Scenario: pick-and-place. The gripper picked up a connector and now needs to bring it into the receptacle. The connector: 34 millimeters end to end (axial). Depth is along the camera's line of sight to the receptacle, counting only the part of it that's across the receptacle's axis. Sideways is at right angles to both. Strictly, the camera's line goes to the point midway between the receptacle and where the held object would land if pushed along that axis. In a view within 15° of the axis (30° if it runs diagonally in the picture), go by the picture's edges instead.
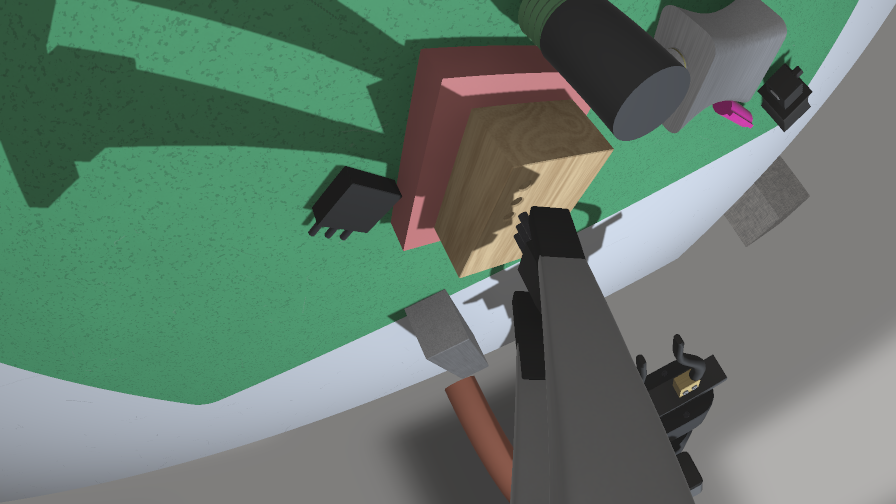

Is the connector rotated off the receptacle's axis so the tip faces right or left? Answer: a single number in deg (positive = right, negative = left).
3

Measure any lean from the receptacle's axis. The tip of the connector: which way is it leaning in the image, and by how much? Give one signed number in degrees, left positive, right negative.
-3°

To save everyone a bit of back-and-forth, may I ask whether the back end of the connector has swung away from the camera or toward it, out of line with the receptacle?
Away

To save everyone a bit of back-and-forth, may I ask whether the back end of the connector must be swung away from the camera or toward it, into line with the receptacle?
Toward

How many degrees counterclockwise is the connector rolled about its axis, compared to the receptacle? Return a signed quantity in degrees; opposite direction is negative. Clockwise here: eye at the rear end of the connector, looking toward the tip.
19

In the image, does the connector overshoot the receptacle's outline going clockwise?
No.

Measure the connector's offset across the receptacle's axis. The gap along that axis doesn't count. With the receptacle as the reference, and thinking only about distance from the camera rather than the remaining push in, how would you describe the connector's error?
Further from the camera than the target

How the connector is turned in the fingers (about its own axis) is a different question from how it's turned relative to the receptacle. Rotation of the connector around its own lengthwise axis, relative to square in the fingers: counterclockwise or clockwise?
counterclockwise

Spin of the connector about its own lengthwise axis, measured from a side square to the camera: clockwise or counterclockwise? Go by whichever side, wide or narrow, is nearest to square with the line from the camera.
clockwise

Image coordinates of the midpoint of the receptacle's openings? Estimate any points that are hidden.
[517, 202]

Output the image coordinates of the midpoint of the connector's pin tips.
[519, 225]

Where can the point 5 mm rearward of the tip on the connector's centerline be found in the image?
[526, 238]

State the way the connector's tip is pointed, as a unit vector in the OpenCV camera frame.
[-0.40, -0.85, 0.34]

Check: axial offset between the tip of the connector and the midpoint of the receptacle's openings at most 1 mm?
no

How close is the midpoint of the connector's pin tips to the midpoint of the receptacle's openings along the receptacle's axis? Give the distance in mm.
5.4 mm

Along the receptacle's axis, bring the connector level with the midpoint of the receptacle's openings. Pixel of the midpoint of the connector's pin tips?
[511, 211]

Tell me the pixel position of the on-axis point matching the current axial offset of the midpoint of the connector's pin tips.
[525, 215]
